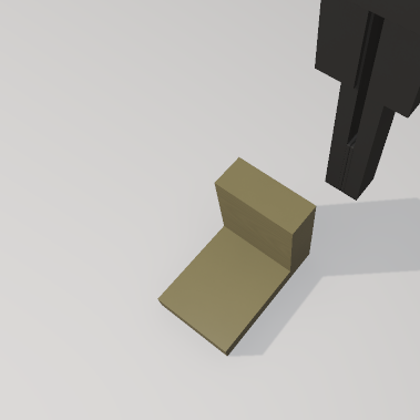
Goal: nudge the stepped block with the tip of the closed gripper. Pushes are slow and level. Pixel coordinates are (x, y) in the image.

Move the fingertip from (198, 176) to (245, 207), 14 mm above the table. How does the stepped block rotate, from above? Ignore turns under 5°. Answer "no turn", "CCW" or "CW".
CW
